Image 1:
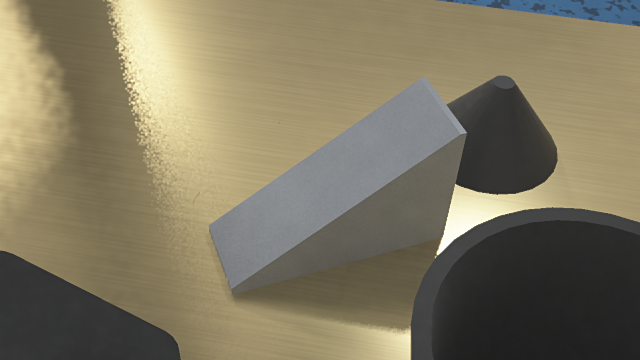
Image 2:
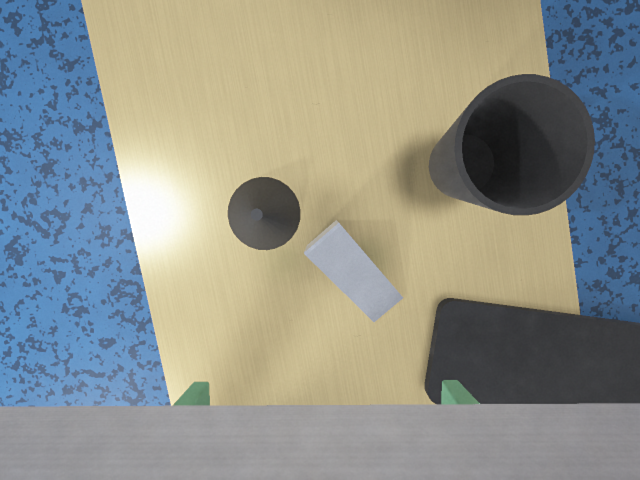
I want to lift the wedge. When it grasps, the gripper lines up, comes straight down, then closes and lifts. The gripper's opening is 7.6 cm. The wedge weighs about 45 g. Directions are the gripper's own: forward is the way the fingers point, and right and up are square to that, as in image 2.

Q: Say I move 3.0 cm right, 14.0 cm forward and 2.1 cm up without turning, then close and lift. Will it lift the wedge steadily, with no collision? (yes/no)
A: yes
